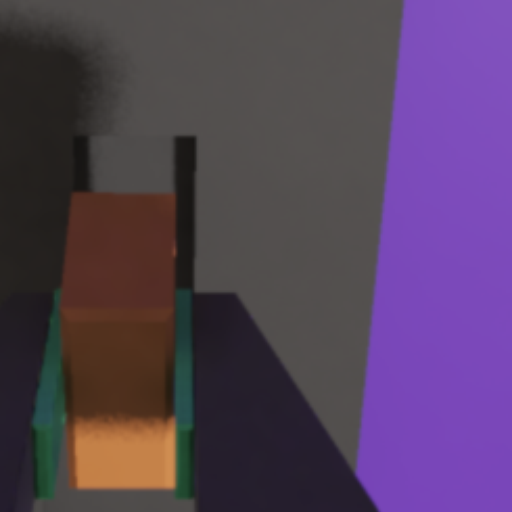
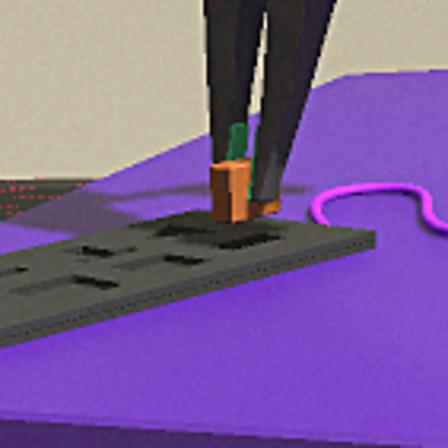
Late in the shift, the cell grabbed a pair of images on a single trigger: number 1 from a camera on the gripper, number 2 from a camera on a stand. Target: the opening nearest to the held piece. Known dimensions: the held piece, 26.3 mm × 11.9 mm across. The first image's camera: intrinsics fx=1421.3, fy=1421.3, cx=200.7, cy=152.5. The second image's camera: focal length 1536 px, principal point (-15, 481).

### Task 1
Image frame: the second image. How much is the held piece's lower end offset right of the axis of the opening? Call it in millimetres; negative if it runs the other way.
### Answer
0
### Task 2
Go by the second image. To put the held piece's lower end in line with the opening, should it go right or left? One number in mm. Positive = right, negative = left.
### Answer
0
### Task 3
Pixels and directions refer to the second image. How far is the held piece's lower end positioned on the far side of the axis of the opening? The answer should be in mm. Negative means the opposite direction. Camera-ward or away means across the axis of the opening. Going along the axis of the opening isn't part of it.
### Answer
+1
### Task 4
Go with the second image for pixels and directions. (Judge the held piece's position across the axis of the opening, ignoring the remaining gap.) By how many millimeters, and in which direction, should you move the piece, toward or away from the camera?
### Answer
1 mm toward the camera
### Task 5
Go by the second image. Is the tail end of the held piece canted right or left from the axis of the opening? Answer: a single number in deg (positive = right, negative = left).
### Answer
0.0
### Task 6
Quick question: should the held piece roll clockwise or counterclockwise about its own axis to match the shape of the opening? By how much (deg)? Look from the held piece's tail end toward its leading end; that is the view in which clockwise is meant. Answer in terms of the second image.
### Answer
0.0°
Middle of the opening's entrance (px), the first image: (135, 233)
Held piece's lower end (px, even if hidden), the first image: (125, 276)
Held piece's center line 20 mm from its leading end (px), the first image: (120, 391)
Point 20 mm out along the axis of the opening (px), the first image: (130, 337)
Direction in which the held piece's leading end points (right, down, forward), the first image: [-0.01, -0.55, 0.83]
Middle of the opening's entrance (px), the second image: (247, 241)
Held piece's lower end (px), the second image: (246, 217)
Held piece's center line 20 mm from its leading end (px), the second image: (244, 167)
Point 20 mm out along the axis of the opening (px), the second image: (245, 192)
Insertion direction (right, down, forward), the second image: [0.10, 0.94, 0.33]
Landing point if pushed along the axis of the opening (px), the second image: (247, 241)
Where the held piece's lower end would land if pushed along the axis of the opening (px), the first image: (128, 228)
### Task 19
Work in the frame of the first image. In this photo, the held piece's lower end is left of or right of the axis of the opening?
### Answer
Left
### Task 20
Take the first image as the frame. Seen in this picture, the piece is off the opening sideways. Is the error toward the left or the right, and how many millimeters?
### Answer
Toward the left, 1 mm
